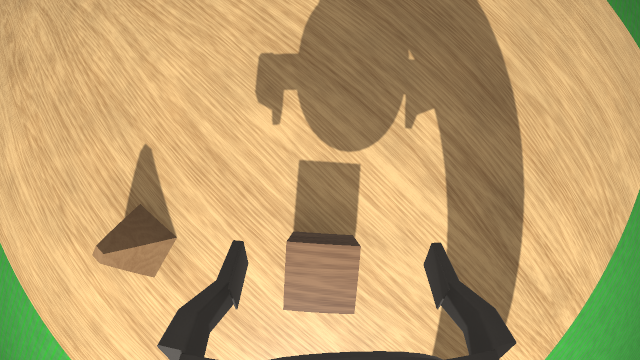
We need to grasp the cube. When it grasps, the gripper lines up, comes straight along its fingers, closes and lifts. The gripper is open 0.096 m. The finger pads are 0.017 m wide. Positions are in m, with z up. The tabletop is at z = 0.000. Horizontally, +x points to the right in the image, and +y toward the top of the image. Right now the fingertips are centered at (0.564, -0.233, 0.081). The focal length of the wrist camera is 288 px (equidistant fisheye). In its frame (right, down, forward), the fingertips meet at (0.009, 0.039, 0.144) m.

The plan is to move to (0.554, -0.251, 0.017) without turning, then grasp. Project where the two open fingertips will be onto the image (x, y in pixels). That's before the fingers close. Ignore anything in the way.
(254, 258) and (382, 260)

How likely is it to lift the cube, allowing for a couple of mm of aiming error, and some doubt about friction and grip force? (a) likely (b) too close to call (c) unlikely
a
